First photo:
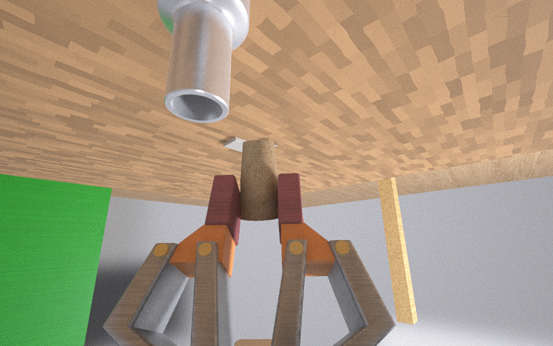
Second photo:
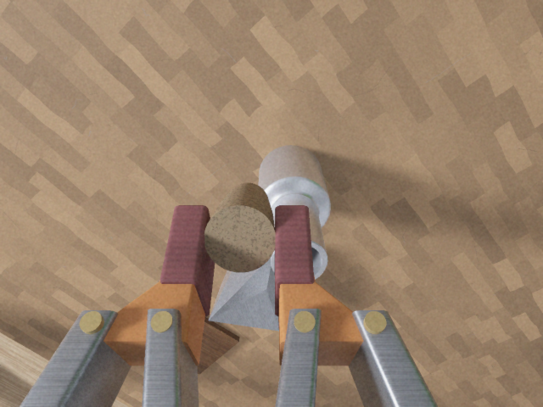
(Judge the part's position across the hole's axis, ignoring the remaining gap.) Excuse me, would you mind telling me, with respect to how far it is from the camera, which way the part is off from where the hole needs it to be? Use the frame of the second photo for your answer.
Too near the camera

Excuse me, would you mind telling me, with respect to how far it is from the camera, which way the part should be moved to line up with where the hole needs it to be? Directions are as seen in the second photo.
Farther from the camera

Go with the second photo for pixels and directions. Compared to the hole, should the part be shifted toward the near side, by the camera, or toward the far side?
Toward the far side, 28.2 mm.

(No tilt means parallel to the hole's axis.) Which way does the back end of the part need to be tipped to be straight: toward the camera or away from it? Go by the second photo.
The back end needs to be tipped away from the camera.

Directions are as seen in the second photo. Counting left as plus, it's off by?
18.5 mm
